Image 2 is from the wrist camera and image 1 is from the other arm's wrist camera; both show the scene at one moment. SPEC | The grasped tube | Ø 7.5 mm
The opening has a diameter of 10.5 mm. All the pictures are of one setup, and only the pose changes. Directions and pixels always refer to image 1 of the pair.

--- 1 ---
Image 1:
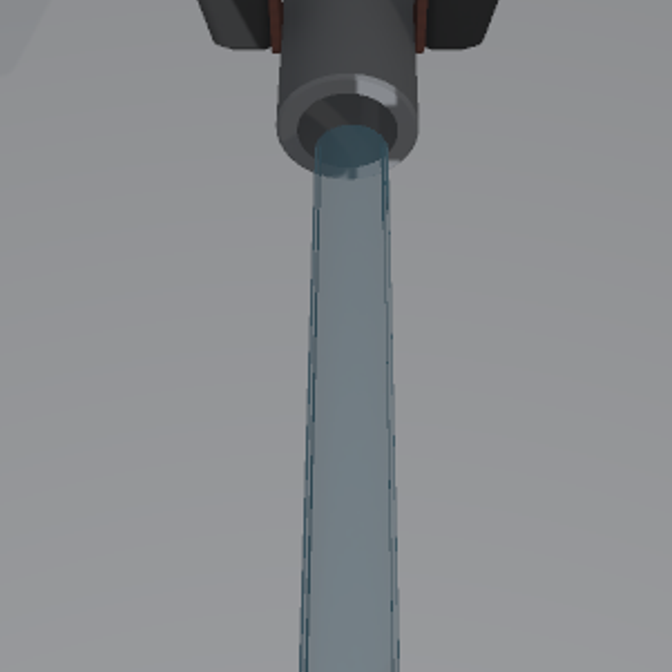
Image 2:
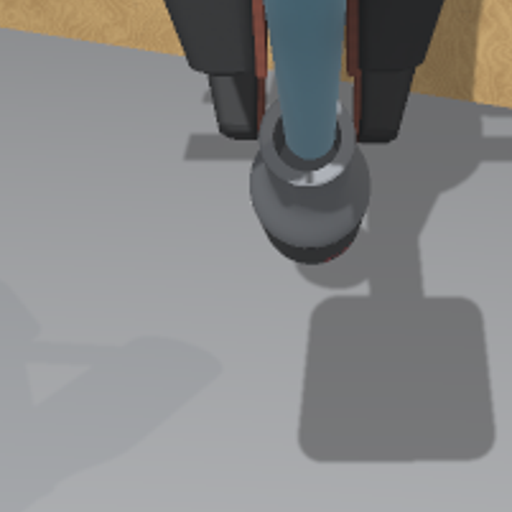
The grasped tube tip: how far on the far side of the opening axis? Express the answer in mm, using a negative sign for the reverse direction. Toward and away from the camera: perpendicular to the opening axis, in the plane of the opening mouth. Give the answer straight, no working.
0
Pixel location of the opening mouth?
[347, 131]

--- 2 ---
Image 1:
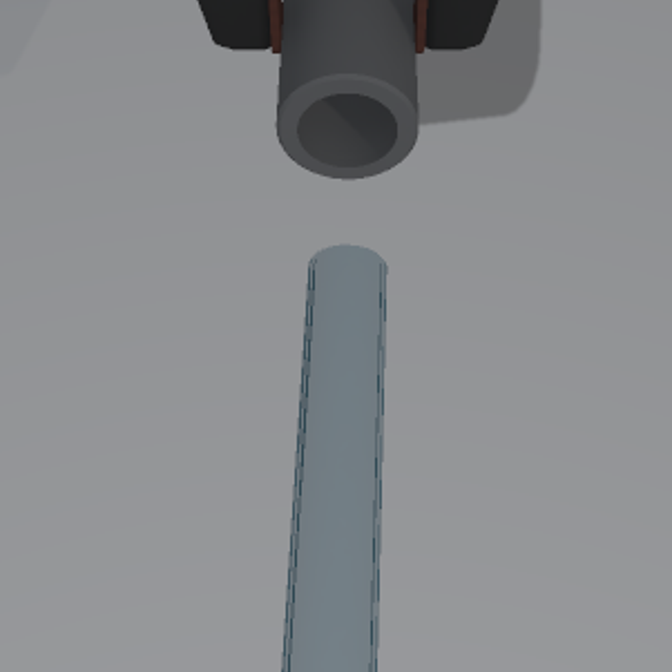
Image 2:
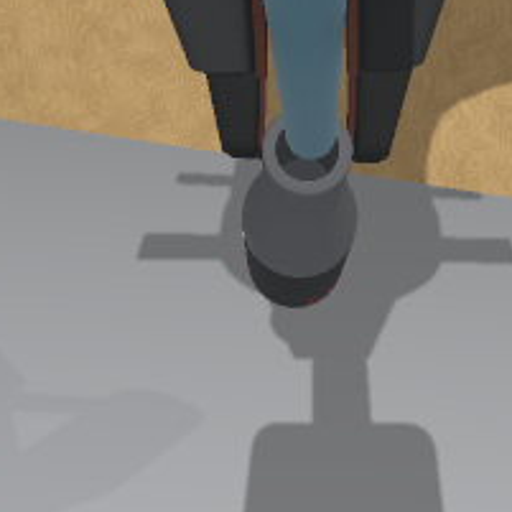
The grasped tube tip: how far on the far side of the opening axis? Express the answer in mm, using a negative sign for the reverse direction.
+2
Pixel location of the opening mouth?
[347, 131]

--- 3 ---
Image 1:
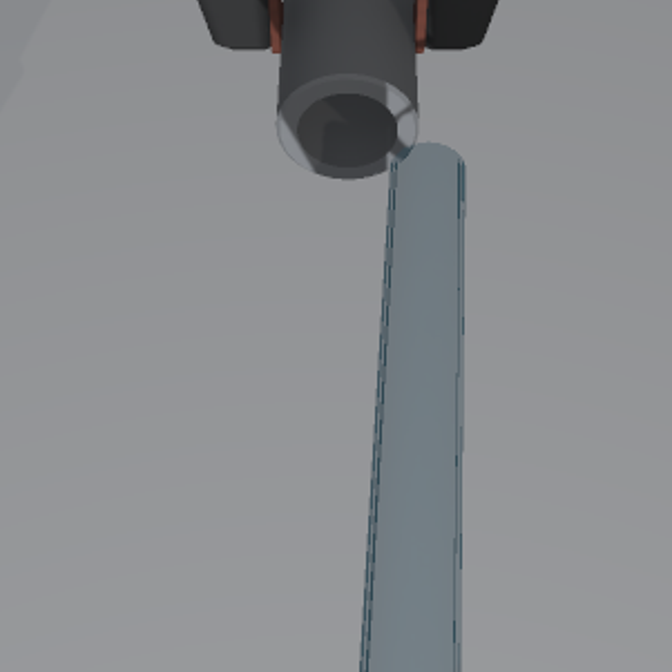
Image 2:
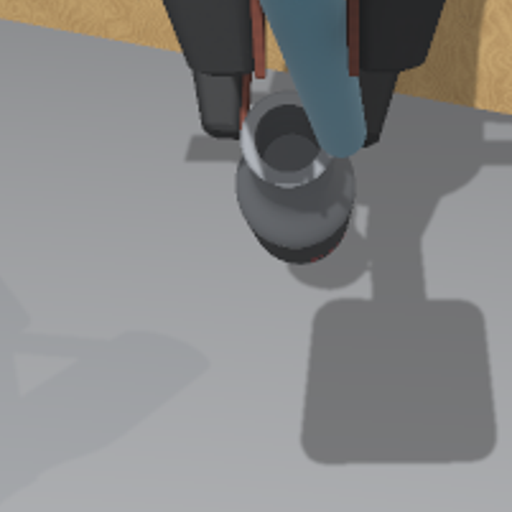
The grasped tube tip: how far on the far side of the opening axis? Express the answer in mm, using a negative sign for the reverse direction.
0
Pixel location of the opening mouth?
[347, 131]

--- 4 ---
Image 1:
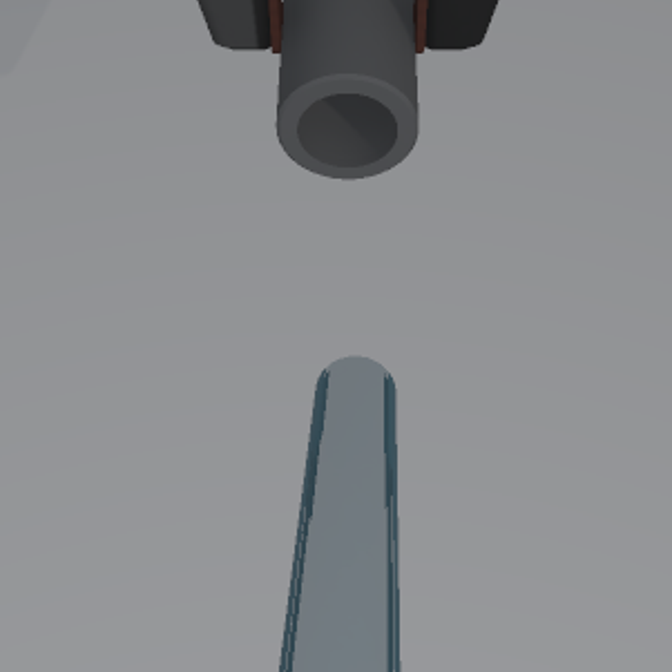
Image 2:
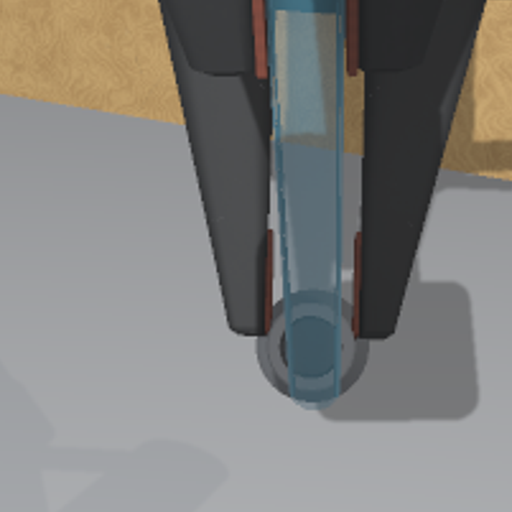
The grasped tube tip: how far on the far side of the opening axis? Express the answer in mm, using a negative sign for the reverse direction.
+6
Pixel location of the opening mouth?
[347, 131]

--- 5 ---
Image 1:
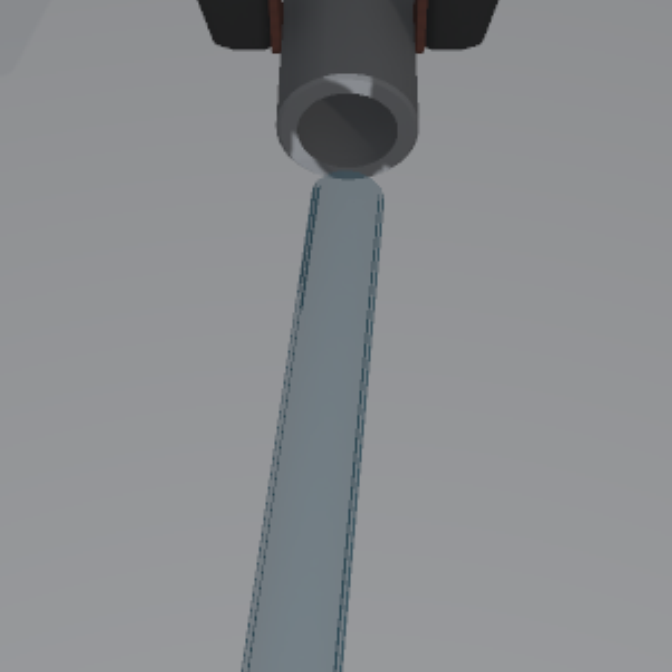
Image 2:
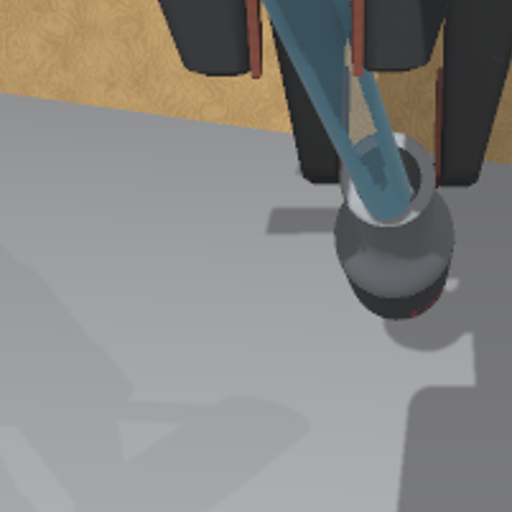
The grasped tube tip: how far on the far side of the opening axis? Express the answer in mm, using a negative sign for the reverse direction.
+3
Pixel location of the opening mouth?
[347, 131]
